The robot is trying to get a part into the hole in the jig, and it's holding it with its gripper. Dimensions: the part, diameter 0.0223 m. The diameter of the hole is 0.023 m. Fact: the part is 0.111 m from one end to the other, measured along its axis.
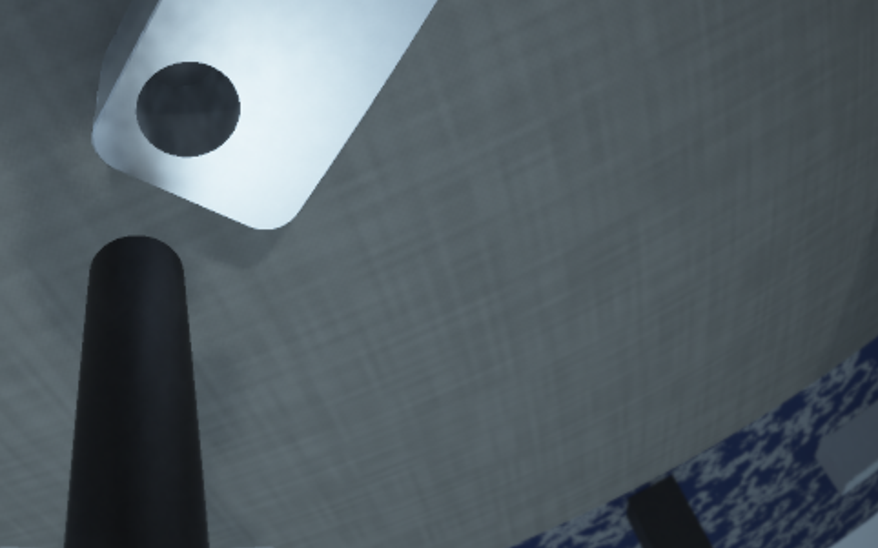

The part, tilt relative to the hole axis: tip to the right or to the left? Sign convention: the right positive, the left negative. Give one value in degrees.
0

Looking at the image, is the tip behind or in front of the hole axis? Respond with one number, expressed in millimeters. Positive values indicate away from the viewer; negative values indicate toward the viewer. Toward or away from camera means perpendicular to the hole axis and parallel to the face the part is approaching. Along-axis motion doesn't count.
37.7
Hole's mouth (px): (188, 110)
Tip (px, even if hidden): (136, 273)
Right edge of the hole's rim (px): (240, 108)
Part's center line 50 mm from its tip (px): (136, 426)
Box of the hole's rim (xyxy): [136, 61, 240, 157]
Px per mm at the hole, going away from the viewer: 4.2
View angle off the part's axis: 34 deg
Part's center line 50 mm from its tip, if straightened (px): (135, 435)
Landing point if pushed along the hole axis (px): (136, 255)
